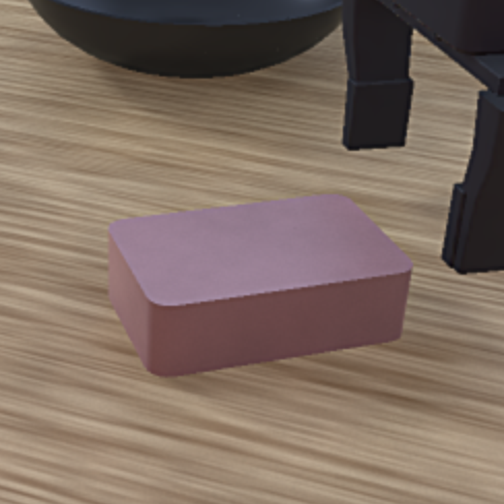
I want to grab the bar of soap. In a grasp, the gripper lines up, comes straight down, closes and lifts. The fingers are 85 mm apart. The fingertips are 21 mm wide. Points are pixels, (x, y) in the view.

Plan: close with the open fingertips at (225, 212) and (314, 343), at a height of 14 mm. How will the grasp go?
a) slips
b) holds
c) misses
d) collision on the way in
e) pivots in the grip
b
